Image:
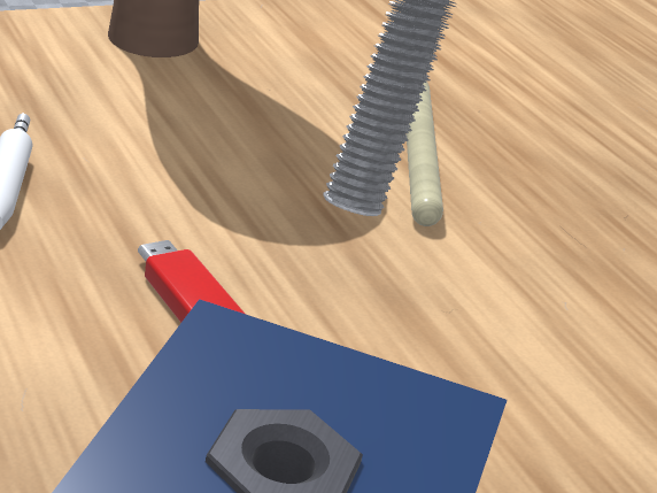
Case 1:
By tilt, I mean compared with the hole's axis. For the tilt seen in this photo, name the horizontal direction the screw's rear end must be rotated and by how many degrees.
Left, 7°

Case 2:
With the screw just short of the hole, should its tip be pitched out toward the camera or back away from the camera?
Back away from the camera

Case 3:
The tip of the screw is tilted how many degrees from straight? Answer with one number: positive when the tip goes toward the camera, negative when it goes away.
+16°

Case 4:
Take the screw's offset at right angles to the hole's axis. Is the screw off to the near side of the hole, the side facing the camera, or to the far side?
far

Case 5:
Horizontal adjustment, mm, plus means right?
-1.5 mm
